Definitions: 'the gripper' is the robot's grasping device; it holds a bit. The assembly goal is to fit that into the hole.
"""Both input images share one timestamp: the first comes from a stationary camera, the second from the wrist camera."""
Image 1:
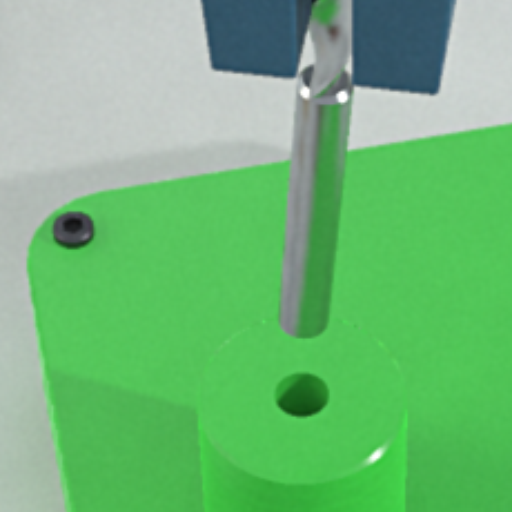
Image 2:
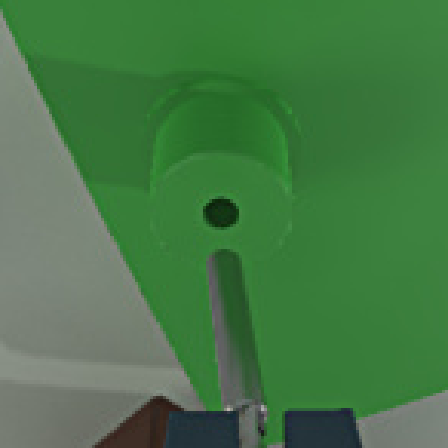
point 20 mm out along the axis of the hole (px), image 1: [298, 253]
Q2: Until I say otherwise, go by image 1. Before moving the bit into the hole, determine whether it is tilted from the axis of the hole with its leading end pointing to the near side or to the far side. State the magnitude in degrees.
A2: 1 deg to the far side
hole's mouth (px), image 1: [301, 394]
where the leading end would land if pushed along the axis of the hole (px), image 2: [223, 216]
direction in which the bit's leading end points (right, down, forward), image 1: [-0.03, 0.64, 0.77]
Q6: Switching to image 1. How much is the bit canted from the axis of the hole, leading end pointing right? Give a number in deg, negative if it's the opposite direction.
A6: -4
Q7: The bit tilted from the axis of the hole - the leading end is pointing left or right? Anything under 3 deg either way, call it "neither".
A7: left
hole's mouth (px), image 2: [220, 213]
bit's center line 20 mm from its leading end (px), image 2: [237, 355]
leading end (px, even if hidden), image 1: [303, 321]
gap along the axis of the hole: 11.4 mm
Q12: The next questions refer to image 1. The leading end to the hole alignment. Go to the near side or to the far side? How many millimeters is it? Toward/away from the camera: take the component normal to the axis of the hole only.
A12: 0.5 mm to the far side
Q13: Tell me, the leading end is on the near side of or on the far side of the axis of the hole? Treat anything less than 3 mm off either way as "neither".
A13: neither
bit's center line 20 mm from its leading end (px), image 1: [317, 172]
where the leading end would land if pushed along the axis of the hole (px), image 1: [304, 399]
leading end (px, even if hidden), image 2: [223, 261]
